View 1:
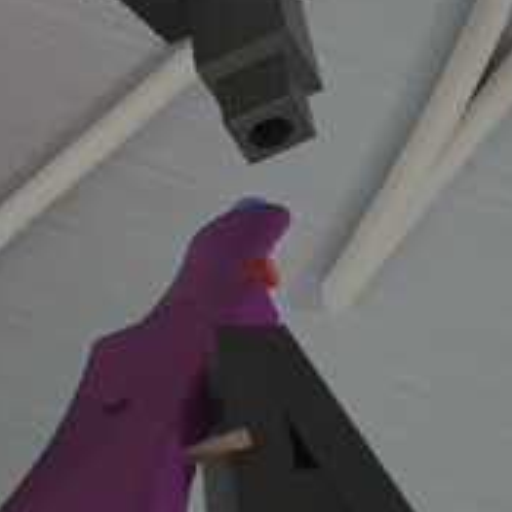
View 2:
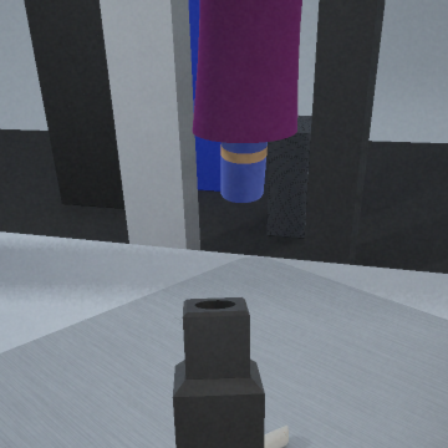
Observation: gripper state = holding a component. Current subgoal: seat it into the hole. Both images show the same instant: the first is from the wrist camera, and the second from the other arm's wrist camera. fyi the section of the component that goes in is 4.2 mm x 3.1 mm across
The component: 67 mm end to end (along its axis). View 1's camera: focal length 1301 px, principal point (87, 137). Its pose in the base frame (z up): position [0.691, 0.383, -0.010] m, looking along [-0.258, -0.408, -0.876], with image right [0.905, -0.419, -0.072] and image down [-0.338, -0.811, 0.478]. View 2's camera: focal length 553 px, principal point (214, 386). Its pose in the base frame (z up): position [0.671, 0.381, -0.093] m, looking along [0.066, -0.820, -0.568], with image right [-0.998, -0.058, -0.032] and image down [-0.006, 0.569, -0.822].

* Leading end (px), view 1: (249, 214)
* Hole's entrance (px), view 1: (270, 133)
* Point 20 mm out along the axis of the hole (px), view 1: (299, 277)
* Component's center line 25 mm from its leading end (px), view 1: (200, 303)
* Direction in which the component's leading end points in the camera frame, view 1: [0.25, -0.19, 0.95]
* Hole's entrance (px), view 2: (215, 304)
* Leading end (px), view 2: (241, 193)
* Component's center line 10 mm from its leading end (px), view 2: (246, 90)
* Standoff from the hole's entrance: 11.6 mm
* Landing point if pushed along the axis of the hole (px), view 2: (242, 307)
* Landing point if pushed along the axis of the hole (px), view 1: (236, 135)
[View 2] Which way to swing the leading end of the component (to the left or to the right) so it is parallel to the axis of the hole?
Right
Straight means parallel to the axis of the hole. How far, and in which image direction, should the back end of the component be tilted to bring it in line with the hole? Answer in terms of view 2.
2° to the left
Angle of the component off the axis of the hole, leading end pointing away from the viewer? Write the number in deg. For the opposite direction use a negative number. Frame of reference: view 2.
+30
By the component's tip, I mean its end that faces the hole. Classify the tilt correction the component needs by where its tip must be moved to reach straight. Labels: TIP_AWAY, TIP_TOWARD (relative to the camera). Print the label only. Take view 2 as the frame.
TIP_TOWARD
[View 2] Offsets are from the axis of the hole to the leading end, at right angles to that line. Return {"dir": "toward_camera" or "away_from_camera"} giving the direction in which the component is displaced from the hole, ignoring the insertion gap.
{"dir": "toward_camera"}
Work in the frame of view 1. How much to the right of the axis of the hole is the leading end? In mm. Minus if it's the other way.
-3.2
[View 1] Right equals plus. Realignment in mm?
3.2 mm
